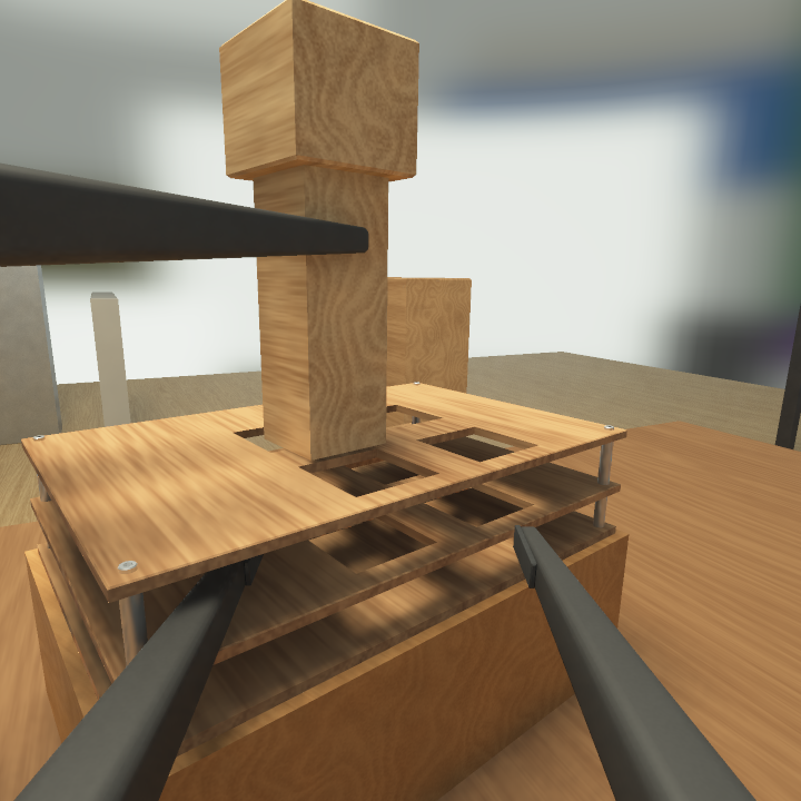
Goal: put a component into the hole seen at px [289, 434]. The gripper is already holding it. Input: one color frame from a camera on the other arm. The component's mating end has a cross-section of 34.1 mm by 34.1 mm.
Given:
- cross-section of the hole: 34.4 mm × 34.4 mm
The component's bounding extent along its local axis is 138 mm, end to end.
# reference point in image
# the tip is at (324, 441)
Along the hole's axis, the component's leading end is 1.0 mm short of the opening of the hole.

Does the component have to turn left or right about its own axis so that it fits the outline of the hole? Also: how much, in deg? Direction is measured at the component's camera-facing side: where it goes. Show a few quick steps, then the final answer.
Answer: Across its tip, its midline runs from (286, 449) to (359, 433)
Matched to the hole, that would run from (285, 448) to (360, 433)
So it's rolled about 1° right
Final answer: Left, 1°
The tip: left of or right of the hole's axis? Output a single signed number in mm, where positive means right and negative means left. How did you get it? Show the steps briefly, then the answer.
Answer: Tip at (324, 441), hole at (289, 434)
Gap along the axis ≈ 1.0 mm
Pushed straight in, it lands at (324, 443)
Its miss has a component of 34.9 px right
Scale that way ≈ 2.52 px/mm
Offset = 34.9 / 2.52 = 13.8 mm
Final answer: +13.8
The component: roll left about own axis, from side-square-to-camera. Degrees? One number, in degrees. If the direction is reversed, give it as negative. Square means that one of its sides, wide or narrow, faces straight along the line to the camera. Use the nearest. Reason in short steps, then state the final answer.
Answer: Across its tip, its midline runs from (286, 449) to (359, 433)
Square to the camera, that would run from (280, 442) to (368, 440)
So it's rolled about 33° right
Final answer: -33
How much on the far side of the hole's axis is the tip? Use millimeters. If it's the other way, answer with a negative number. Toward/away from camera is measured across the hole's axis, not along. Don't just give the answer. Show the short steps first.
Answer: Tip at (324, 441), hole at (289, 434)
Gap along the axis ≈ 1.0 mm
Pushed straight in, it lands at (324, 443)
Its miss has a component of 9.7 px closer to the camera
Scale that way ≈ 0.7 px/mm
Offset = 9.7 / 0.7 = 13.9 mm
Final answer: -13.9
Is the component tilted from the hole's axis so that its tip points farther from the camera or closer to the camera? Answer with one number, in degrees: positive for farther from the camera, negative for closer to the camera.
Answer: 0
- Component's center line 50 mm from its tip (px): (322, 311)
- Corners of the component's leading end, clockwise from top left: (264, 438), (335, 425), (386, 443), (310, 460)
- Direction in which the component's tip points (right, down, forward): [-0.01, 0.97, 0.24]
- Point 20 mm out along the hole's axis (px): (288, 387)
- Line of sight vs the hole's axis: 74°
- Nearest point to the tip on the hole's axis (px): (289, 432)
